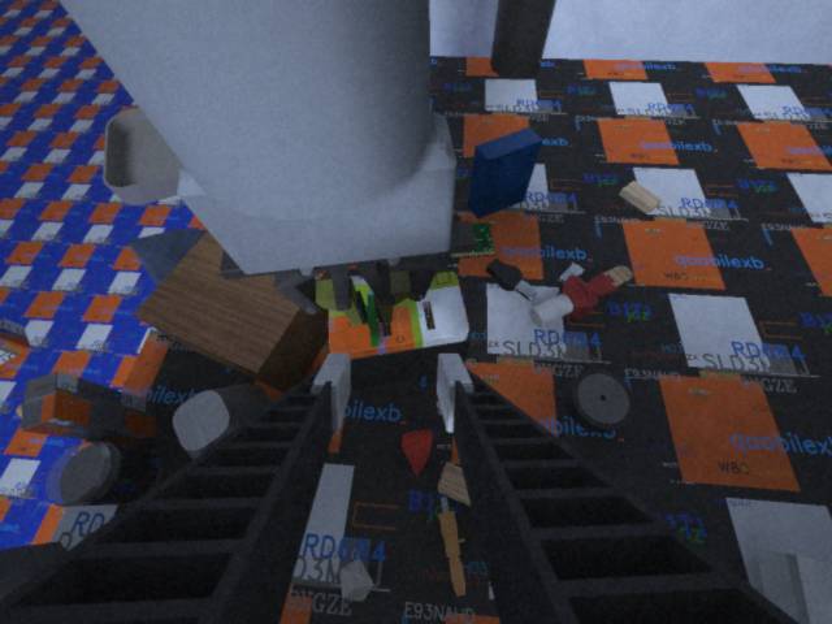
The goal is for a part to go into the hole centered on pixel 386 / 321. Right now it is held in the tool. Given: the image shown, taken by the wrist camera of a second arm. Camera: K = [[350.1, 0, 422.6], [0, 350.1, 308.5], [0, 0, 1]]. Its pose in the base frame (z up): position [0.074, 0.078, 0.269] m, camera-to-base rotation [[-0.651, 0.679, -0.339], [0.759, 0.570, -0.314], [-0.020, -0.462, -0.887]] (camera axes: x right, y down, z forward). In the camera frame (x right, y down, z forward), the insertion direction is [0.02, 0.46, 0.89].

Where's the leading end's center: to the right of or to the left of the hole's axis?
left
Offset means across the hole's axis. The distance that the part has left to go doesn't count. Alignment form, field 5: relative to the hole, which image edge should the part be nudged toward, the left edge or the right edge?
Right edge
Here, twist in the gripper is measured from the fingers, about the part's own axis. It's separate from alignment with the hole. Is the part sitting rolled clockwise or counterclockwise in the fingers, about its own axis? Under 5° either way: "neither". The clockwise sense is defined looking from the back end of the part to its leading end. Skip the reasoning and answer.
neither
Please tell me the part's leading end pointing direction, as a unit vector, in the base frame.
[0.19, 0.06, -0.98]
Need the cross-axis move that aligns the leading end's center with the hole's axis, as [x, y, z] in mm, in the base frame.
[-10.9, -1.2, 0.0]
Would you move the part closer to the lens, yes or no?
No
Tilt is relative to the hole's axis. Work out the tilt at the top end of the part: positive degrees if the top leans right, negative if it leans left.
+7°
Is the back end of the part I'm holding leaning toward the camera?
No.
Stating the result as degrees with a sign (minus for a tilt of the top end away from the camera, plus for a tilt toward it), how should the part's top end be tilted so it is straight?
+9°
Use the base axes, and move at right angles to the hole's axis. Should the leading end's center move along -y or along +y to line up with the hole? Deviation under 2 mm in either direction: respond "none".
none
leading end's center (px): (374, 333)
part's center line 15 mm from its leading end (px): (373, 318)
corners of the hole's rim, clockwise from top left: (380, 308), (388, 307), (392, 335), (383, 336)
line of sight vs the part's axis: 34°
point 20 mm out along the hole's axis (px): (382, 306)
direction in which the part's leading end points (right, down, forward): [-0.06, 0.61, 0.79]
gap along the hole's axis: 2.8 mm
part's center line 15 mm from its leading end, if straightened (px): (370, 322)
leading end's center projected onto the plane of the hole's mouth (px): (375, 335)
